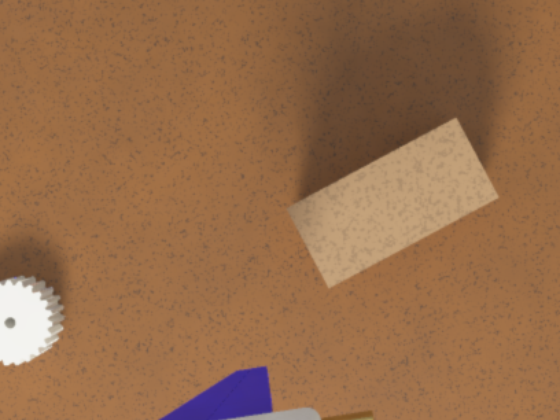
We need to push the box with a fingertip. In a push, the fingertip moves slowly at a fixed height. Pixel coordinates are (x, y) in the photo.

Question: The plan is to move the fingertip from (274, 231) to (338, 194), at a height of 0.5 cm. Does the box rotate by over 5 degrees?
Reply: Yes.
